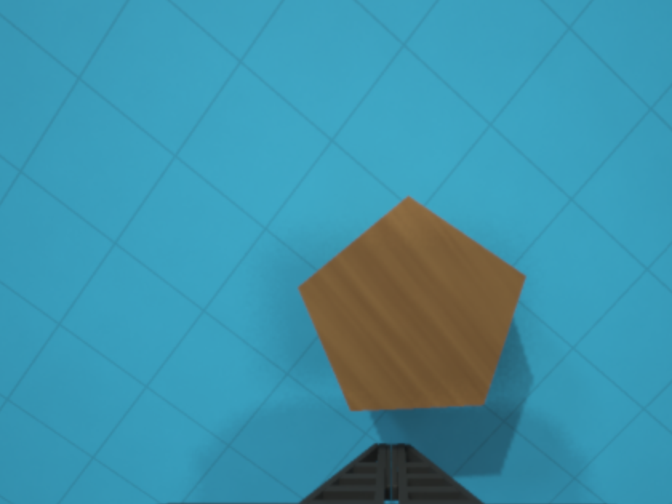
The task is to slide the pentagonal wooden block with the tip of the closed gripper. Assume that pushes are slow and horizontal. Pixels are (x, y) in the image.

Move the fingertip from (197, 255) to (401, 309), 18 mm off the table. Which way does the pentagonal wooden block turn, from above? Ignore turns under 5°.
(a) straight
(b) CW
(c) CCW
a

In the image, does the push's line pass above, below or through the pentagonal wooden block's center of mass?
Through it

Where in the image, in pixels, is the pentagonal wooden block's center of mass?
(410, 309)

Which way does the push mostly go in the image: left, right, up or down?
right
